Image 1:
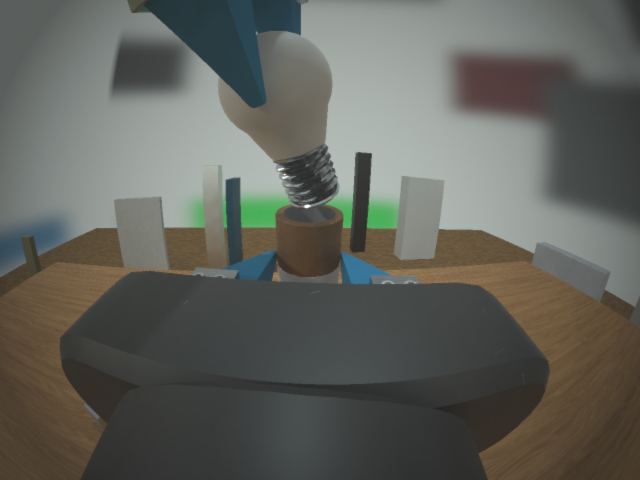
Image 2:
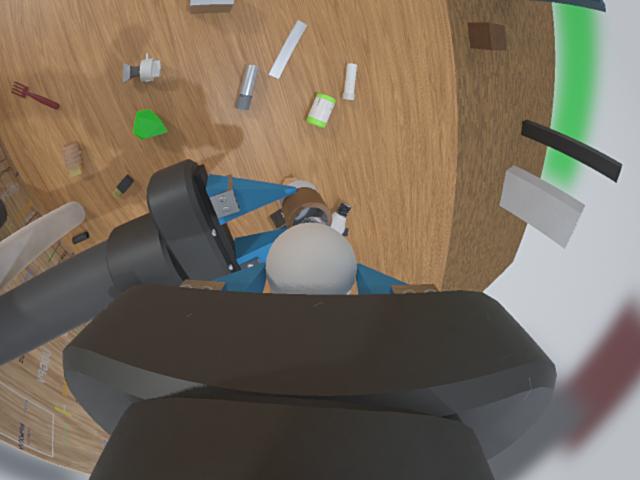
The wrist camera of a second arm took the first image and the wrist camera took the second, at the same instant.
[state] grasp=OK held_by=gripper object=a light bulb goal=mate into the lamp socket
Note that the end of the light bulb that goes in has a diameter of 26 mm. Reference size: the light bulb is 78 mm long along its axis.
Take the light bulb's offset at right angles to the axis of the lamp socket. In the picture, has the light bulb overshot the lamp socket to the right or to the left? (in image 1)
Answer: It has overshot to the right.

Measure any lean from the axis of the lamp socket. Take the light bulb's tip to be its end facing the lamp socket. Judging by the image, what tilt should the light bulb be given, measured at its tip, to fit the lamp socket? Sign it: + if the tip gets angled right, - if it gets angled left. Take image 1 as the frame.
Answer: -19°

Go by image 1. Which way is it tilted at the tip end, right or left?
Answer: right

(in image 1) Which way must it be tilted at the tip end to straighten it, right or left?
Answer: left

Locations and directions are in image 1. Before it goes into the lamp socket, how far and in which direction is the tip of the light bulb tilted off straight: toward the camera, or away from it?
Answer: 13° away from the camera

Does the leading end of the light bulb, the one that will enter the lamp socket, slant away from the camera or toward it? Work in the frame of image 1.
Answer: away
